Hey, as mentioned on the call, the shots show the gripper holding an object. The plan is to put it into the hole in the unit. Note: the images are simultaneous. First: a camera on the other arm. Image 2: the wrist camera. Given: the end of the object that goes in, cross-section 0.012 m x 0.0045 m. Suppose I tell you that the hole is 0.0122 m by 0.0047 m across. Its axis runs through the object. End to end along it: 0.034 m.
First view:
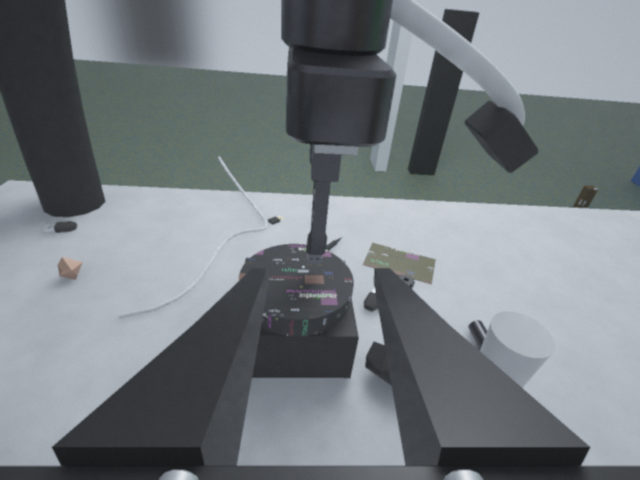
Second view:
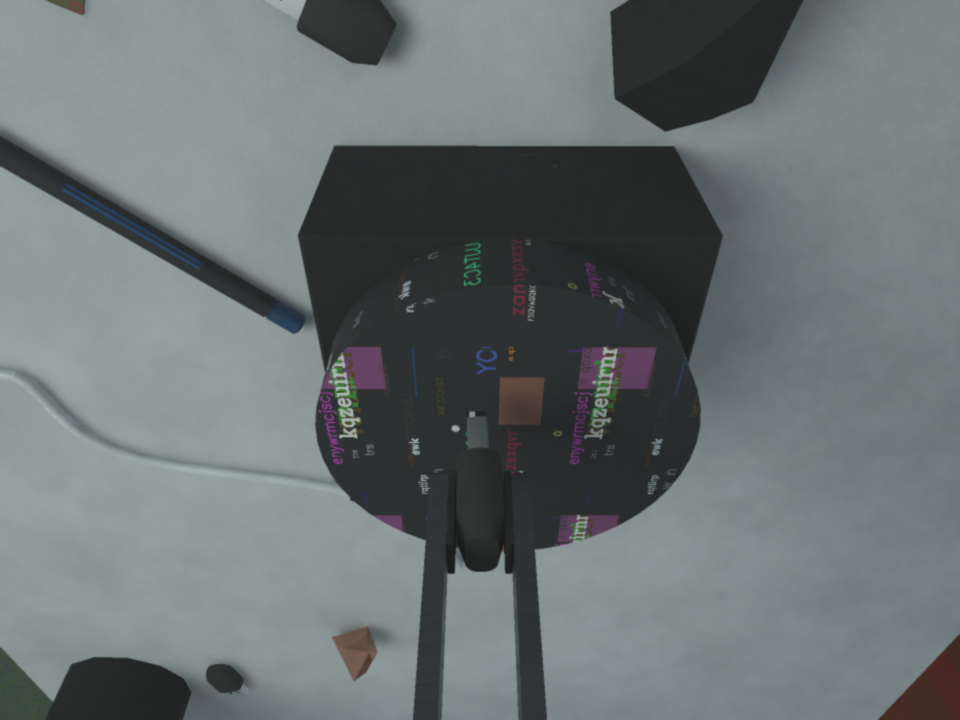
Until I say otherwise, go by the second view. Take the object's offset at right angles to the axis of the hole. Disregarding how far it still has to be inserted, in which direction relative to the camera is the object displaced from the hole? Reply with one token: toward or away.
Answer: toward

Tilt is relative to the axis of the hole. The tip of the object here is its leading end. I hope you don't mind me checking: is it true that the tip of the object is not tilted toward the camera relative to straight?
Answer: Yes

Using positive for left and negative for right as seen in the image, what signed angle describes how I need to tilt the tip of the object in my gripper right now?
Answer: -2°

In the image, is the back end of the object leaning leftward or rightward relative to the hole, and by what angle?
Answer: Rightward, 2°
